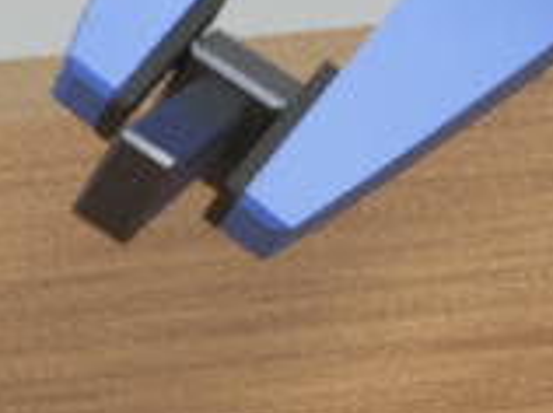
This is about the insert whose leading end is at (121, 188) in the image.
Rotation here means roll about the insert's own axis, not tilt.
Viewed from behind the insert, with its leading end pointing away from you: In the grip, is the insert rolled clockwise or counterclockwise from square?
Clockwise
